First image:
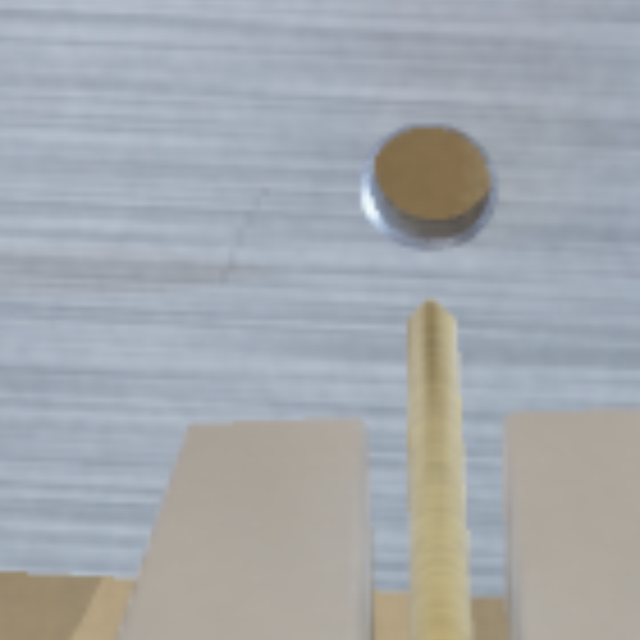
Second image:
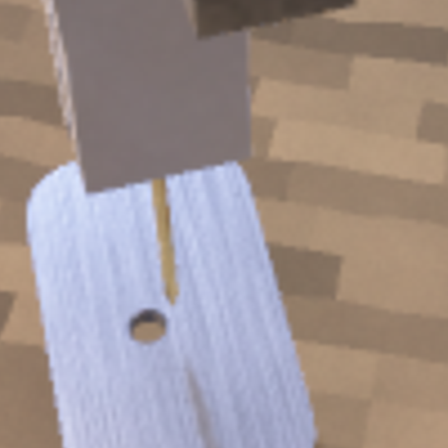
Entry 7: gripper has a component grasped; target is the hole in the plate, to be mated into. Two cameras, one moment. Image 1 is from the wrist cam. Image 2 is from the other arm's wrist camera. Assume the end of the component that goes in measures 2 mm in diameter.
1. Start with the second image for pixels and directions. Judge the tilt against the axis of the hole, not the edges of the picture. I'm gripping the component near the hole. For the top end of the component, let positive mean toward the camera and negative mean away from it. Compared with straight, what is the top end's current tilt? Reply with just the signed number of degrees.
-5

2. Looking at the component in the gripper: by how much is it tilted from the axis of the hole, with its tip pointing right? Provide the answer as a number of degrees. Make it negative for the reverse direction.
2

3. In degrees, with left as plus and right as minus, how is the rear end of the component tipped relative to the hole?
+2°

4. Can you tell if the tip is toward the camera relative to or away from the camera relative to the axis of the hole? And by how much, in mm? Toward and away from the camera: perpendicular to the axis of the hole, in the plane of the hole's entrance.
away, 1 mm

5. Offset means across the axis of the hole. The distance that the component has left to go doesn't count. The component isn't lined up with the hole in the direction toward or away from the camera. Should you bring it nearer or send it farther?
Nearer
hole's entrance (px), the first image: (429, 187)
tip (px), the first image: (430, 300)
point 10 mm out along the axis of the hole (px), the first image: (409, 284)
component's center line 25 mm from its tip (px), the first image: (439, 591)
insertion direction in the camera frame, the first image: [0.06, -0.34, 0.94]
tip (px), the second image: (173, 306)
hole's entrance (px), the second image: (147, 326)
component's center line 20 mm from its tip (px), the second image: (161, 205)
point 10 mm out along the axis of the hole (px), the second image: (144, 283)
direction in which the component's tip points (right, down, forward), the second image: [0.04, 0.74, 0.68]
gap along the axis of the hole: 3 mm
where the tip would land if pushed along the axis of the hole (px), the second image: (174, 319)
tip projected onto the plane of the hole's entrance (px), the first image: (436, 271)
